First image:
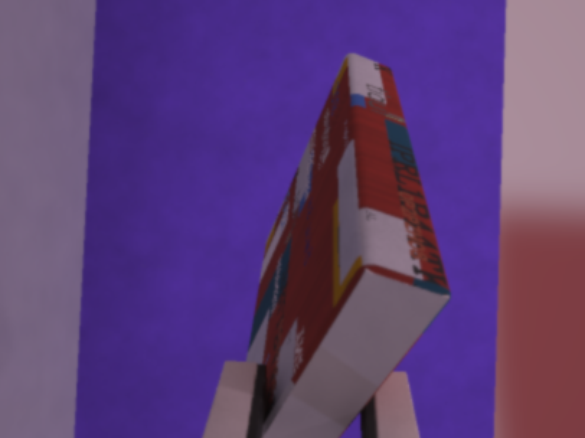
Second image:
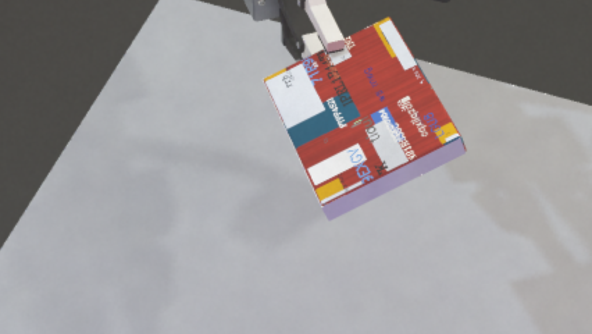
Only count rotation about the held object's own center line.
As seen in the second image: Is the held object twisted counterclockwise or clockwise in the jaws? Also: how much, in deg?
Counterclockwise, 19.6°
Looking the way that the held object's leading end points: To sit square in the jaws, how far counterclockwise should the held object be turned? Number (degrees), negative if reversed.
19.6
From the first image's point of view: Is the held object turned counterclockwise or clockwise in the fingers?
Clockwise
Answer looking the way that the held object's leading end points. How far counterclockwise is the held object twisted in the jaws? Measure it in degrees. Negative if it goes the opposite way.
-19.6
